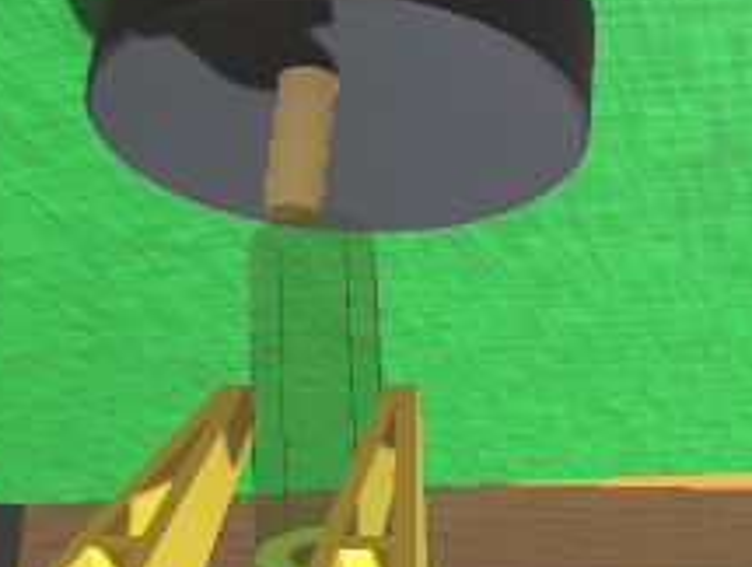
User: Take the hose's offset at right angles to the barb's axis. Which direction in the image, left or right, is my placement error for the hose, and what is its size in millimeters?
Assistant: Right, 2 mm
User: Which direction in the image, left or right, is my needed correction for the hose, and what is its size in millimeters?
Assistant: Left, 2 mm
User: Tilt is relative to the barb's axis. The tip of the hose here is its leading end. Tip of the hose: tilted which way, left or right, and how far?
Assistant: 6° to the left
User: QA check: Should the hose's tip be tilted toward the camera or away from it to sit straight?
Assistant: The tip should be tilted 12° toward the camera.
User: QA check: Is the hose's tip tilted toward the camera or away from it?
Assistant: The tip is tilted 12° away from the camera.
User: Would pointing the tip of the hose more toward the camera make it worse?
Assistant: No
